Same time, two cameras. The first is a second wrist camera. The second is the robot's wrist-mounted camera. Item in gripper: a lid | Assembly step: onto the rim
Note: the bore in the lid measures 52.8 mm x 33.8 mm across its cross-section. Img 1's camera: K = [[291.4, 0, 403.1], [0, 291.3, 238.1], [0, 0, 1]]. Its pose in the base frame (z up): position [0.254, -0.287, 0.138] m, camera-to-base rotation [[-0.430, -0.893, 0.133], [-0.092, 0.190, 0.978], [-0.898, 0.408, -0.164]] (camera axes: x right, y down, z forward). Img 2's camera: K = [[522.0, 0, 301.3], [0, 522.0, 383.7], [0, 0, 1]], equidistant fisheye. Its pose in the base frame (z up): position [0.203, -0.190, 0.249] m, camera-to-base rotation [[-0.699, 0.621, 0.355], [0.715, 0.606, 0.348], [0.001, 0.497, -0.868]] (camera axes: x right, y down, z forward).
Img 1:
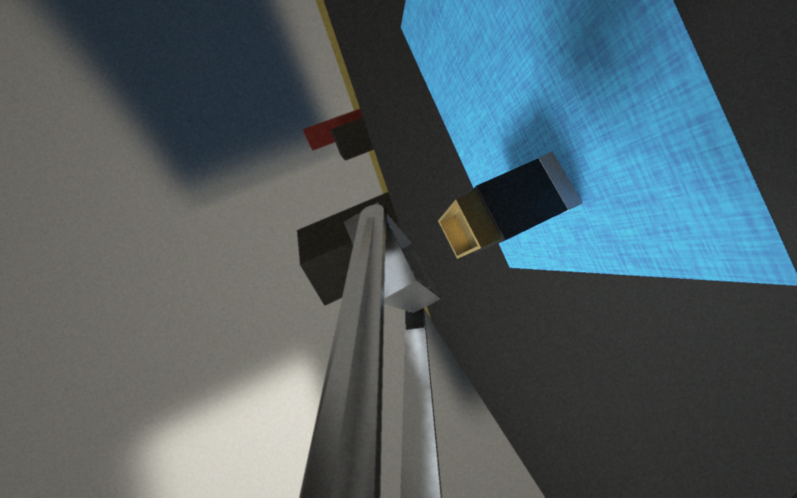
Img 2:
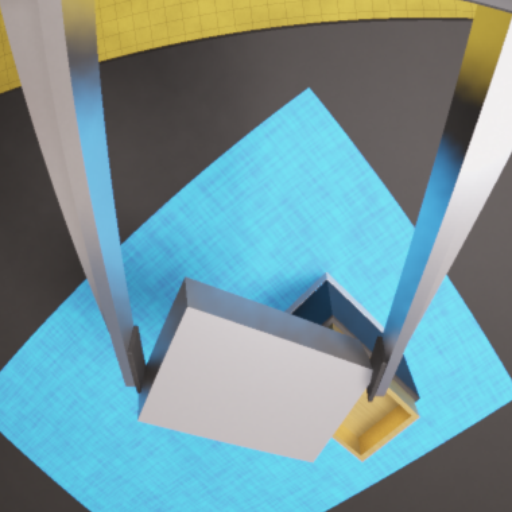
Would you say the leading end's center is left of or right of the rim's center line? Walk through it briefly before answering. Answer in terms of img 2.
Leading end at (249, 360), rim at (349, 404)
Gap along the axis ≈ 43.1 mm
Pushed straight on, it lands at (260, 306)
Its miss has a component of 87.7 px left
Scale that way ≈ 2.62 px/mm
Offset = 87.7 / 2.62 = 33.5 mm
Answer: left

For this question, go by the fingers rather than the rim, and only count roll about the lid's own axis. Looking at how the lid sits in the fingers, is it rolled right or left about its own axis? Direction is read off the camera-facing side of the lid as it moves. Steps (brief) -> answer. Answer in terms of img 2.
Across its leading end, its midline runs from (159, 332) to (328, 385)
Square in the fingers, that would run from (153, 366) to (340, 355)
So it's rolled about 24° right
Answer: right

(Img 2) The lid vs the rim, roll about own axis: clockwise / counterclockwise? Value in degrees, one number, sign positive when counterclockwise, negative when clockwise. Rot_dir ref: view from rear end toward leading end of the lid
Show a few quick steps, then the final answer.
Across its leading end, its midline runs from (159, 332) to (328, 385)
Matched to the rim, that would run from (173, 310) to (313, 402)
So it's rolled about 16° counterclockwise
Answer: 16

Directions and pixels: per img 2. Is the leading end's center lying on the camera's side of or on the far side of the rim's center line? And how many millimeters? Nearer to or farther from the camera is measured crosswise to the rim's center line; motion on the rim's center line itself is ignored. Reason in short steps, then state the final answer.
Img 2: leading end at (249, 360), rim at (349, 404)
Img 1: leading end at (413, 256), rim at (456, 232)
Let g be the gap along the axis, d the offset away from img 2's camera, and s the offset to the right in img 2
s ≈ -33.5 mm
In img 2 it looks -16.8 mm out along the axis: 0.54 g + 0.83 d + 0.12 s = -16.8
In img 1 it looks 22.7 mm out along the axis: 0.94 g + 0.25 d + 0.21 s = 22.7
Solving: g = 43.2 mm, d = -43.5 mm
Answer: camera's side, 43.5 mm

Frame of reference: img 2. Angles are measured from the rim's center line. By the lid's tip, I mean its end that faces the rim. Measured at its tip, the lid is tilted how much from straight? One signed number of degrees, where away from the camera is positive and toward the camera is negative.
-9°

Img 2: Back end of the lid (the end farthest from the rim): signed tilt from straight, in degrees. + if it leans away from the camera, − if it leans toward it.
9°
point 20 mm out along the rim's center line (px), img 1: (430, 244)
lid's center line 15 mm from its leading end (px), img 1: (386, 272)
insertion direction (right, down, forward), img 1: [0.90, -0.41, 0.16]
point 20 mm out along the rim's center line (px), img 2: (353, 433)
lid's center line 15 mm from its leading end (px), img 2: (258, 392)
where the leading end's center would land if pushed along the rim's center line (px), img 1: (491, 220)
